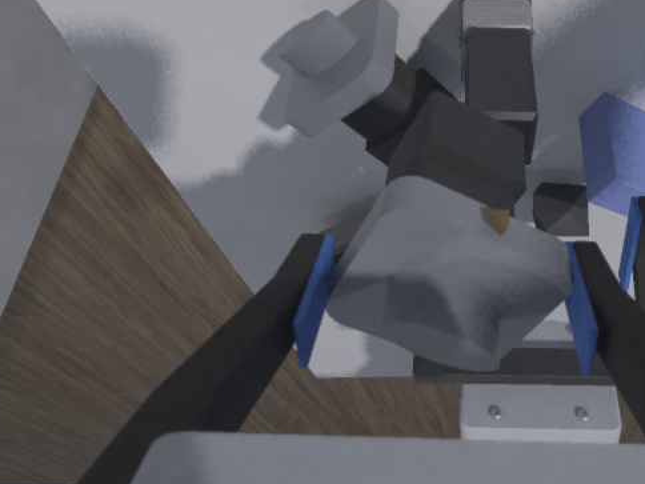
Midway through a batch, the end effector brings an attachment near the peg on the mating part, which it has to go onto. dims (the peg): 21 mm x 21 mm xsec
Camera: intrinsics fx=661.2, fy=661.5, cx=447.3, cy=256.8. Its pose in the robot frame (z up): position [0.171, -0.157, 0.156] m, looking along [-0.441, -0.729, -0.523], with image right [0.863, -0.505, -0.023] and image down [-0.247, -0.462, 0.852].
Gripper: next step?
Tilt the attachment's rear end 4° farther from the camera, pivoting on its leading end. Twist it 27° counterclockwise, as seen from its rear end. Shift the attachment 13.3 mm right and 8.1 mm farther from the camera. Then push it straight on.
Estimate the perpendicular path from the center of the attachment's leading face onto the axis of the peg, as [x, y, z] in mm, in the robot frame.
[8.1, -13.2, 1.0]
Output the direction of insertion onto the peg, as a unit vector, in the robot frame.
[-0.07, -0.12, -0.99]
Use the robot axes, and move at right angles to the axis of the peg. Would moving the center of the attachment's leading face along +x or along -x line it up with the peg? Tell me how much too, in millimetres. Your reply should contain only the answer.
+x, 8.1 mm
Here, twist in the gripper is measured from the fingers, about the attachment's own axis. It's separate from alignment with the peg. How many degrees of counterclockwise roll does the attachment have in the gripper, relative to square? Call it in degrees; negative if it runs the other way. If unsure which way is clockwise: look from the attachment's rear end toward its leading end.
-28
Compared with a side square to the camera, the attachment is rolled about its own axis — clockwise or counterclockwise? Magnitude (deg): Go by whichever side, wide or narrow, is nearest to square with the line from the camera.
Clockwise, 26°
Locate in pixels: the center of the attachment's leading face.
(455, 149)
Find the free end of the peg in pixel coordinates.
(500, 143)
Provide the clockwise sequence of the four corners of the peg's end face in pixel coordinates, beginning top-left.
(472, 118), (533, 120), (526, 165), (469, 164)
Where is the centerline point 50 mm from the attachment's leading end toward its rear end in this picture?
(446, 280)
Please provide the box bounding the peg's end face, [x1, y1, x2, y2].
[469, 118, 533, 165]
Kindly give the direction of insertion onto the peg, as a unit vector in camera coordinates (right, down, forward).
[0.02, -0.77, 0.64]
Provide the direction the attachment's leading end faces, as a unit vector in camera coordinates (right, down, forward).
[0.05, -0.72, 0.69]
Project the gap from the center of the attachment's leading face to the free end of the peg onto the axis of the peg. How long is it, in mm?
11.7 mm
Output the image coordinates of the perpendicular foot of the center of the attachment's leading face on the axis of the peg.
(501, 169)
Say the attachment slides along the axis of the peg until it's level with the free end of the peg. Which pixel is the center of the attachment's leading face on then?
(455, 122)
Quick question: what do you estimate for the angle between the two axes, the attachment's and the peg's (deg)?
5°
